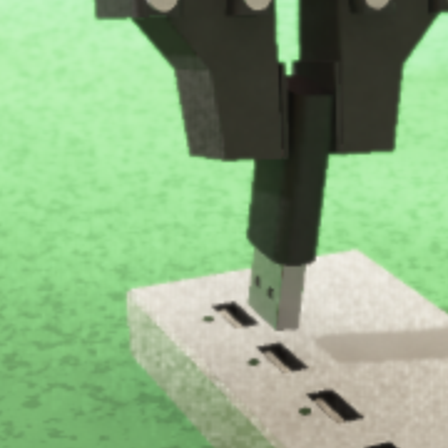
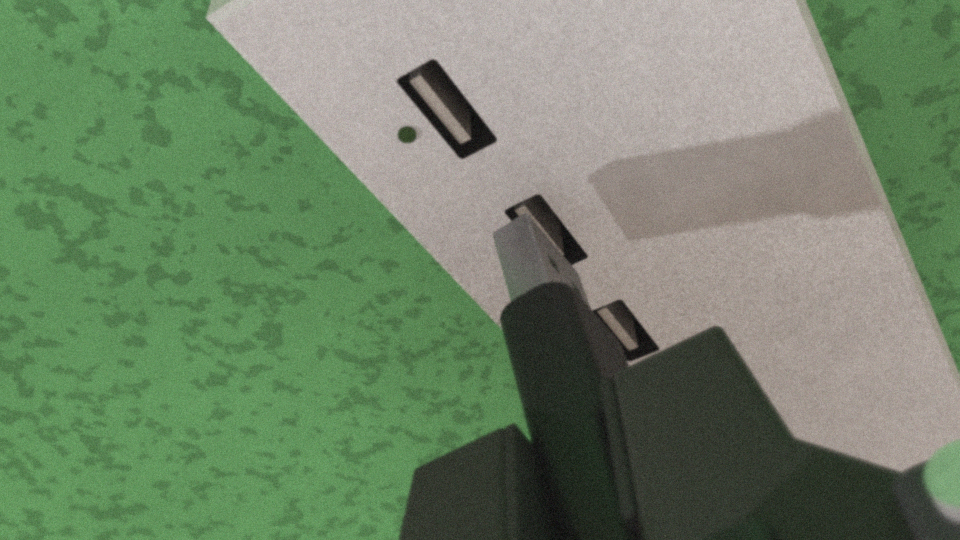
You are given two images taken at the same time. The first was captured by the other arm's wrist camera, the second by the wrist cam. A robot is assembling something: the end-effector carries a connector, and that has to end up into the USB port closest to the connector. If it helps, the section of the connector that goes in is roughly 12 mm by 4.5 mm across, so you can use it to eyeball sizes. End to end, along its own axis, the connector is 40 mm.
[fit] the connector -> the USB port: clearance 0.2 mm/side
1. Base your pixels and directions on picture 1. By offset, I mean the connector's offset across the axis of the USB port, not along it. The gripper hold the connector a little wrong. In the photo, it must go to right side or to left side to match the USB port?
Right side
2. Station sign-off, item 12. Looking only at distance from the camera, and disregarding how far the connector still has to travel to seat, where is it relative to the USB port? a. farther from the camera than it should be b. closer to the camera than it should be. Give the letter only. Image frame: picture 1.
a
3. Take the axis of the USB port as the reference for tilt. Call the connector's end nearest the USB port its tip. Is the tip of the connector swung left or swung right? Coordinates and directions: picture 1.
It's swung left.
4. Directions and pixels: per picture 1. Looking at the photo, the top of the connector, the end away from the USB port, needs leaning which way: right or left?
left
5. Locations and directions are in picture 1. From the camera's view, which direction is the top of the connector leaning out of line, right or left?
Right
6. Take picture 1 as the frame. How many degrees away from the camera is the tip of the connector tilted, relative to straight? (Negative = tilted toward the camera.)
-1.8°
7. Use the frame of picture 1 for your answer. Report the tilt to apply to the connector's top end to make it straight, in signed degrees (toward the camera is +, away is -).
+1.8°
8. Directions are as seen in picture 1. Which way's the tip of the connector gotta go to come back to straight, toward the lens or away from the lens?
Away
